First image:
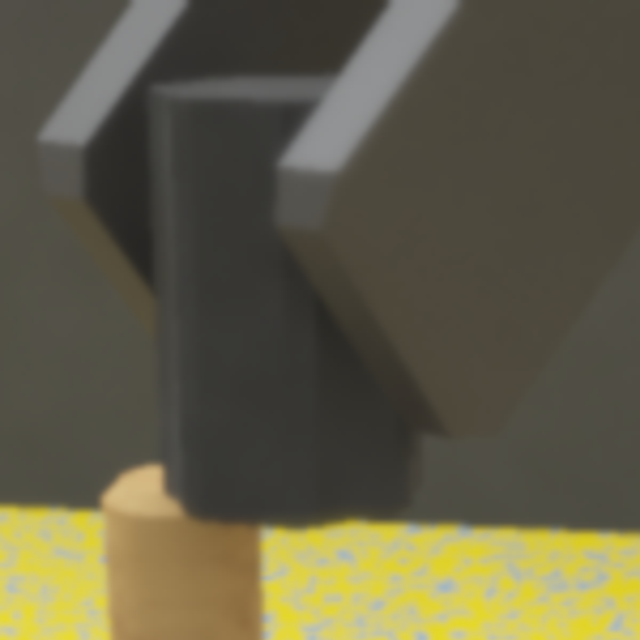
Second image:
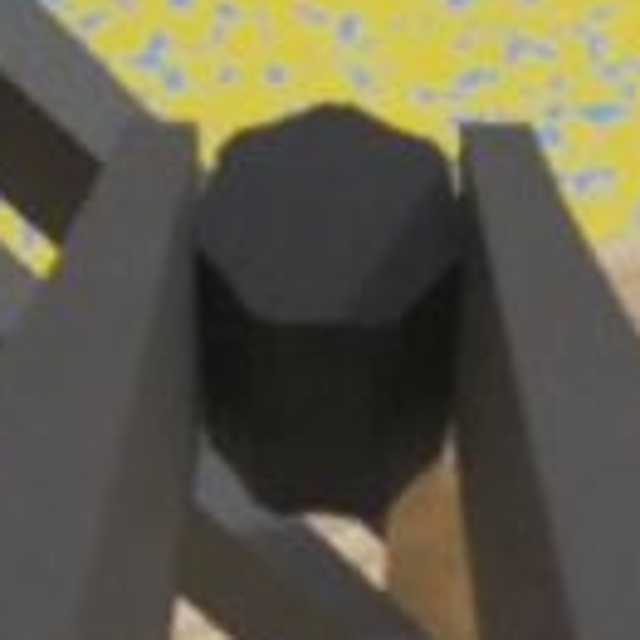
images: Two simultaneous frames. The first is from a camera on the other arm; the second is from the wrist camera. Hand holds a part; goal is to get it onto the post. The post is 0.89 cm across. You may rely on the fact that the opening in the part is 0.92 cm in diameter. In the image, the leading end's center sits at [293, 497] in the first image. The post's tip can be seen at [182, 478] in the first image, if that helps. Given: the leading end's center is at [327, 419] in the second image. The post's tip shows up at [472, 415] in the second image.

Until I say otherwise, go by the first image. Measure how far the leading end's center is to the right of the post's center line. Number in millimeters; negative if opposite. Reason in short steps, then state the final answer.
Leading end at [293, 497], post at [182, 478]
Gap along the axis ≈ 0.2 mm
Pushed straight on, it lands at [293, 501]
Its miss has a component of 110.6 px to the right
Scale that way ≈ 18.36 px/mm
Offset = 110.6 / 18.36 = 6.0 mm
Final answer: 6.0

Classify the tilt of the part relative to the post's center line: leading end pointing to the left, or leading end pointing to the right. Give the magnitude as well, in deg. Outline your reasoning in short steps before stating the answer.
Leading end at [293, 497]
20 mm back along its center line: [289, 92]
If it were straight, that would be at [292, 92]
The difference has a component of 2.6 px to the left
At about 20.32 px/mm, that's 2.6 / 20.32 = 0.1 mm
Its back end leans asin(0.1 / 20) = 0° that way
Final answer: 0 deg

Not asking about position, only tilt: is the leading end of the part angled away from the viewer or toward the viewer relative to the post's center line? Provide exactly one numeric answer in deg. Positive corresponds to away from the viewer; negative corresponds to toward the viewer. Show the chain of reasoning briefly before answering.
If it were straight, the part would be seen about 76° from end-on
It's seen about 76° from end-on
Its back end leans 76 - 76 = 0°
Final answer: 0

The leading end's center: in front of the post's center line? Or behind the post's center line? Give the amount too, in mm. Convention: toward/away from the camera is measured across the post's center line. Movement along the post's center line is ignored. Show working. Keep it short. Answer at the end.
The first image: leading end at [293, 497], post at [182, 478]
The second image: leading end at [327, 419], post at [472, 415]
Let g be the gap along the axis, d the offset away from the first image's camera, and s the offset to the right in the first image
s ≈ 6.0 mm
In the first image it looks -1.1 mm out along the axis: 0.97 g + 0.23 d - 0.01 s = -1.1
In the second image it looks -8.2 mm across the axis (right is positive): 0.81 d - 0.59 s = -8.2
Solving: g = 0.3 mm, d = -5.8 mm
Final answer: In front, 5.8 mm
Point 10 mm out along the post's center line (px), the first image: [177, 291]
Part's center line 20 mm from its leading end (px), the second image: [330, 216]
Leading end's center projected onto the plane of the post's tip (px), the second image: [327, 421]

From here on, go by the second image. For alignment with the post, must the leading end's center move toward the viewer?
No

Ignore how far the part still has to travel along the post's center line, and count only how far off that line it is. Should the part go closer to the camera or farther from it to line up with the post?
Farther
